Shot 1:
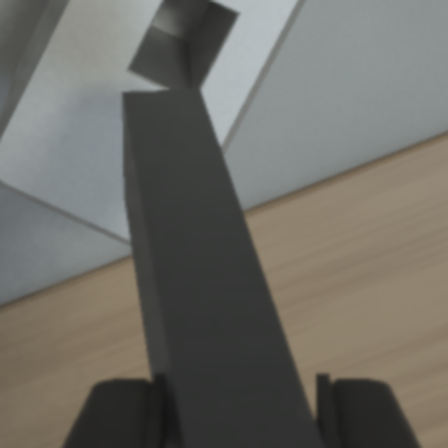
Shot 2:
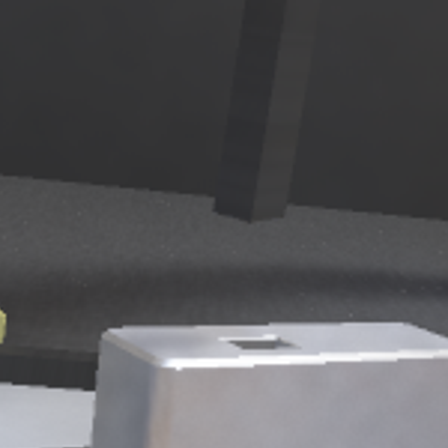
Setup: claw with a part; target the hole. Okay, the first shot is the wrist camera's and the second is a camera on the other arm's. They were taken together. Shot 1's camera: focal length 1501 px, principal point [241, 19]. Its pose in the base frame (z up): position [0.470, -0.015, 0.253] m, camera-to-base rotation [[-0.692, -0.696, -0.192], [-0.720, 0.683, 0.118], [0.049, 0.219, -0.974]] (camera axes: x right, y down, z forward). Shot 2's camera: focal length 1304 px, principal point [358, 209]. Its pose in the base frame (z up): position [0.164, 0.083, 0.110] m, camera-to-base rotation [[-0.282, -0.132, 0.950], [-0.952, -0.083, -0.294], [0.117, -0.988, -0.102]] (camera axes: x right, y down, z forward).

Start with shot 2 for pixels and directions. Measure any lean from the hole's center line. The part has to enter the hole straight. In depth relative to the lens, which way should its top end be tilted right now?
Away from the lens
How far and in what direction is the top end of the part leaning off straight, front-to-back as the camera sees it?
4° toward the camera
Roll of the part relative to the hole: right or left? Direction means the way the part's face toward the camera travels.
right
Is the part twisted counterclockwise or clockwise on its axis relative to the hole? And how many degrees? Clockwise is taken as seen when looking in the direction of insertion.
counterclockwise, 27°
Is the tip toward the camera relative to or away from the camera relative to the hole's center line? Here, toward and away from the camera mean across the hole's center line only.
toward
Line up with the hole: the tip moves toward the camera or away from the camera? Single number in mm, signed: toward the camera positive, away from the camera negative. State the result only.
-3.4
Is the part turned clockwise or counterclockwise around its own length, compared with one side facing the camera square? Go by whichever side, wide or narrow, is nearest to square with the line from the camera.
clockwise
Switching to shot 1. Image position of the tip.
[161, 141]
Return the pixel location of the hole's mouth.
[183, 42]
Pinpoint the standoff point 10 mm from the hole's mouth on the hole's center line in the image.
[183, 60]
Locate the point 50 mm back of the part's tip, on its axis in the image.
[205, 327]
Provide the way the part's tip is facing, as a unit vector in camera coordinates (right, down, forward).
[-0.13, -0.26, 0.96]
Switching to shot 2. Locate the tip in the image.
[248, 216]
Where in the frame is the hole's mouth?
[260, 342]
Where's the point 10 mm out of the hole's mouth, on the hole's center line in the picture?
[266, 297]
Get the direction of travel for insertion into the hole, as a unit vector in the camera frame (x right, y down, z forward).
[-0.12, 0.99, 0.10]
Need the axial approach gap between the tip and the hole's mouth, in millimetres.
27.5 mm
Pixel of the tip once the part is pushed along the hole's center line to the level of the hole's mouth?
[234, 343]
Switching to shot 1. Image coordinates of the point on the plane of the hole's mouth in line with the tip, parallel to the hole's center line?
[162, 82]
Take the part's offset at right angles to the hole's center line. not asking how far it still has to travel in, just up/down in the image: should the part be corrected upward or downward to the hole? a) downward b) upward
b
